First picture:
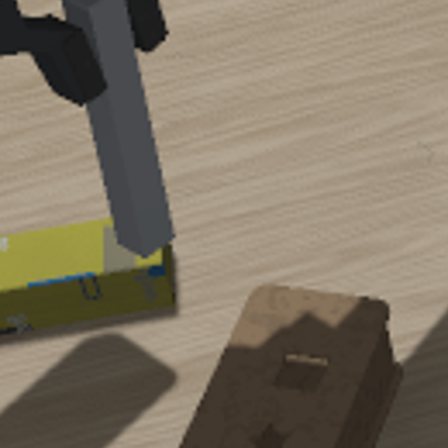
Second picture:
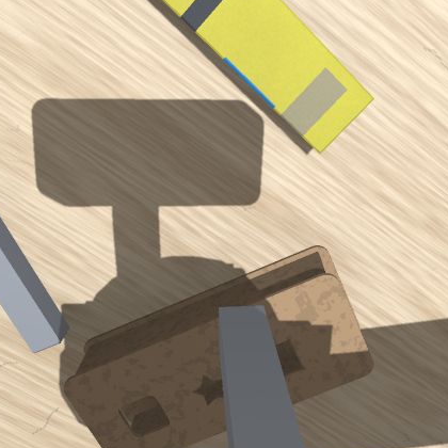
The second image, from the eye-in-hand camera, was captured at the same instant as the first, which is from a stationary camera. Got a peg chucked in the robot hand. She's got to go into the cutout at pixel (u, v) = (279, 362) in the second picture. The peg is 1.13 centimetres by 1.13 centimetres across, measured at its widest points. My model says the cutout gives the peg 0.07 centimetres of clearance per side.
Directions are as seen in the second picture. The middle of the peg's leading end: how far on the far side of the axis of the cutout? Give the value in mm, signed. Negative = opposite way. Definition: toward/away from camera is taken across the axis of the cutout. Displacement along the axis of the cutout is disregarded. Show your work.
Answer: The second picture: tip at (241, 325), cutout at (279, 362)
The first picture: tip at (147, 242), cutout at (300, 370)
Let g be the gap along the axis, d the offset away from the second picture's camera, and s the offset to the right in the second picture
s ≈ -10.9 mm
In the second picture it looks -10.3 mm out along the axis: 0.53 g + 0.85 d + 0.04 s = -10.3
In the first picture it looks 44.7 mm out along the axis: 0.68 g - 0.57 d + 0.46 s = 44.7
Solving: g = 41.6 mm, d = -37.6 mm
=> -37.6

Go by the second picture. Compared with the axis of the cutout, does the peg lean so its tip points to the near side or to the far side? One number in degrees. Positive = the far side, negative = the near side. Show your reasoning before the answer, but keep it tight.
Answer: Tip at (241, 325)
30 mm back along its center line: (252, 389)
If it were straight, that would be at (239, 394)
The difference has a component of 3.9 px to the near side
At about 4.06 px/mm, that's 3.9 / 4.06 = 1.0 mm
Its rear end leans asin(1.0 / 30) = 2° that way, so its tip points to the far side
=> 2

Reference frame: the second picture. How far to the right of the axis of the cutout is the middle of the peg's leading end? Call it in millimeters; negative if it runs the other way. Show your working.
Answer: Tip at (241, 325), cutout at (279, 362)
Gap along the axis ≈ 41.4 mm
Pushed straight in, it lands at (242, 264)
Its miss has a component of 32.4 px left
Scale that way ≈ 2.98 px/mm
Offset = 32.4 / 2.98 = 10.9 mm
=> -10.9

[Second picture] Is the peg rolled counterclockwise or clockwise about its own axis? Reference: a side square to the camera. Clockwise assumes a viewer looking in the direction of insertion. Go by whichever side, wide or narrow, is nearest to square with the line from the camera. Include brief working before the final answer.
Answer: Across its tip, its midline runs from (221, 326) to (260, 324)
Square to the camera, that would run from (221, 329) to (259, 321)
So it's rolled about 10° clockwise
=> Clockwise

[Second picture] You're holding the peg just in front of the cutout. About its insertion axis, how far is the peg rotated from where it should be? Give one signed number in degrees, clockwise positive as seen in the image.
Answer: +25°
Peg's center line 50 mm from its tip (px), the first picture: (114, 97)
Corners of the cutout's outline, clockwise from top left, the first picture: (286, 350), (329, 356), (314, 390), (271, 384)
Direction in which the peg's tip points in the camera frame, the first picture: [0.08, 0.78, 0.62]
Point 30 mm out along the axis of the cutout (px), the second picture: (284, 416)
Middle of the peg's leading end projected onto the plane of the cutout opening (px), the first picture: (177, 342)

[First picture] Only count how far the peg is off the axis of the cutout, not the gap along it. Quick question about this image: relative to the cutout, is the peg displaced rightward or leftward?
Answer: It's displaced leftward.
